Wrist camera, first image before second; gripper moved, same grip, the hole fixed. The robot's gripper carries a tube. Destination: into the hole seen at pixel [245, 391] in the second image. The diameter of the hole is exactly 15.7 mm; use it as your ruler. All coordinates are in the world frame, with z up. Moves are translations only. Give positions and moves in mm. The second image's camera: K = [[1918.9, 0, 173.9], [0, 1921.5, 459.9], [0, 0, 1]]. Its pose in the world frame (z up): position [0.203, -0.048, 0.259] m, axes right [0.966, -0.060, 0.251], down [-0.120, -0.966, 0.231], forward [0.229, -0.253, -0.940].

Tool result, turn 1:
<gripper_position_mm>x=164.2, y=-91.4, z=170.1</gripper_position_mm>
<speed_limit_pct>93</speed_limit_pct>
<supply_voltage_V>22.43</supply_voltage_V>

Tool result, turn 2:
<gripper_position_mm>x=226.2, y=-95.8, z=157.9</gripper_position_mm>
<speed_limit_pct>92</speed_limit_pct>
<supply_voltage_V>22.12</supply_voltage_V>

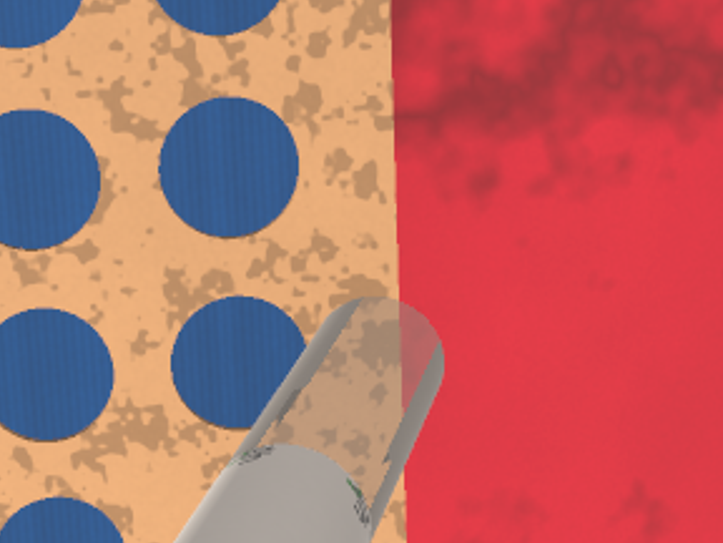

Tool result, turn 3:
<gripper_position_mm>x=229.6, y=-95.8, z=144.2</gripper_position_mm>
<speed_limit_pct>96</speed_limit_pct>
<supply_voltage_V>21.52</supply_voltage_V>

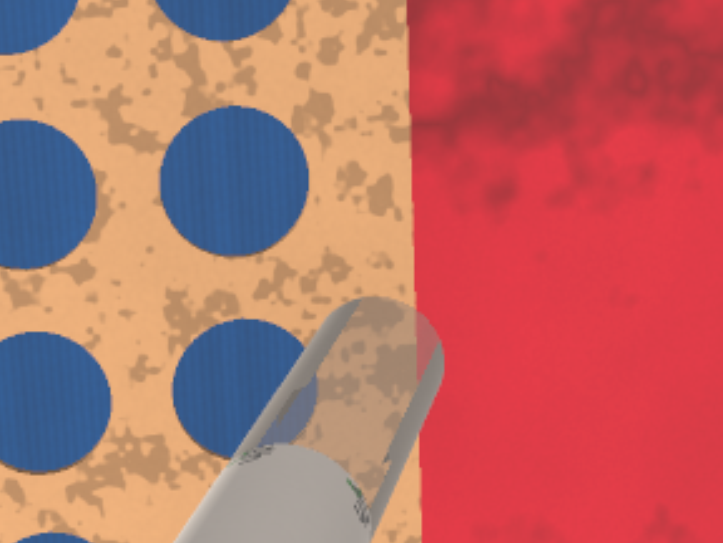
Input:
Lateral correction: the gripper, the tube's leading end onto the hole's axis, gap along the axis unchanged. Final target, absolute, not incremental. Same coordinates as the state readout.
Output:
x=216.8, y=-100.9, z=141.0
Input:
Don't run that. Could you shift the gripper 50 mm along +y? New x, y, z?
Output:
x=229.6, y=-45.8, z=144.2
